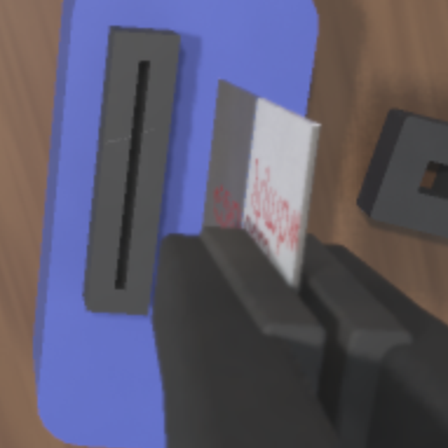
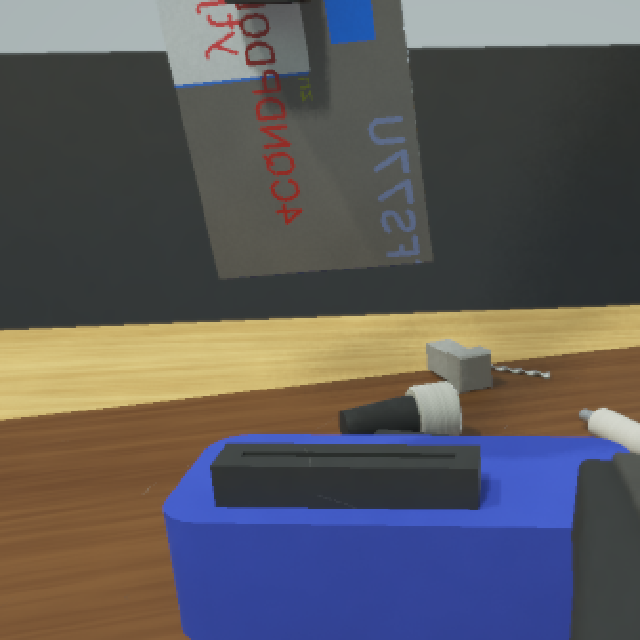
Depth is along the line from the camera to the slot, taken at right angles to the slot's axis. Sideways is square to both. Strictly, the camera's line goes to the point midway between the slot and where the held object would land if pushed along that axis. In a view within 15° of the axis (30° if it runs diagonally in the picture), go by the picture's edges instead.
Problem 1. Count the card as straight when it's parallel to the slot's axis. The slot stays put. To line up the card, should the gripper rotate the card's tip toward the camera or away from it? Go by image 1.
Rotate the tip 6° toward the camera.

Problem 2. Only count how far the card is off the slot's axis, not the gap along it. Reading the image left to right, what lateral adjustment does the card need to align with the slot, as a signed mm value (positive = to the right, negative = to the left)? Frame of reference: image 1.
-9.1 mm

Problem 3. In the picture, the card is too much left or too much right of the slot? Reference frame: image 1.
Too much right

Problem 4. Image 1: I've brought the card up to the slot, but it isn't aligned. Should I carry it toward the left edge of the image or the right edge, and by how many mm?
The left edge, 9.1 mm
